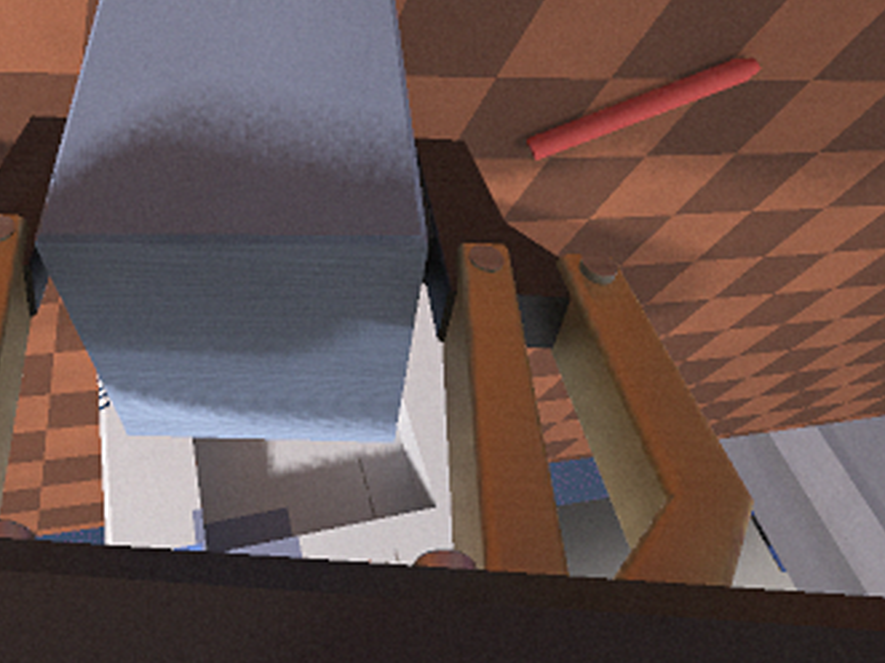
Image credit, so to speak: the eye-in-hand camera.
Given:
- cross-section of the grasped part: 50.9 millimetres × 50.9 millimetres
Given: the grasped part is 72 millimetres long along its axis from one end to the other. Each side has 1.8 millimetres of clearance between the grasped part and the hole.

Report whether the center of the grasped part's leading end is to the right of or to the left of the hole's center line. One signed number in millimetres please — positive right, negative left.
-9
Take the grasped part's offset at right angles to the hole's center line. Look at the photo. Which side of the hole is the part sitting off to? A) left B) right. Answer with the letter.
A
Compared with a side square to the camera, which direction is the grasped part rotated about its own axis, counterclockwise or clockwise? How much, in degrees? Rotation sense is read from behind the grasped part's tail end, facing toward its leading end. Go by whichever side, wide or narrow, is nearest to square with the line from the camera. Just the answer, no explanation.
8 degrees clockwise
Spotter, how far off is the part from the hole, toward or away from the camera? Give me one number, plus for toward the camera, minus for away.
-2 mm
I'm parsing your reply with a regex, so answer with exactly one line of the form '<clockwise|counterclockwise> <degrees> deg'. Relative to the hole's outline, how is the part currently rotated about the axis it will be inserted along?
clockwise 13 deg
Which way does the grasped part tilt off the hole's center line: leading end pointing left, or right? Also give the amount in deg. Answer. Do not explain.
4 degrees right
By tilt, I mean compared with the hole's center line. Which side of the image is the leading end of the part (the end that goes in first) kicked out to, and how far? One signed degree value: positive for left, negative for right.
-4°
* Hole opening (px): (297, 409)
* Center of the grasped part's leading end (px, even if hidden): (263, 314)
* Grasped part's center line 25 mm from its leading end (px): (255, 253)
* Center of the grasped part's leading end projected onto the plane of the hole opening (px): (261, 396)
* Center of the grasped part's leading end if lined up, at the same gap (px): (306, 328)
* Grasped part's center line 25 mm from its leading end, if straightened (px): (264, 255)
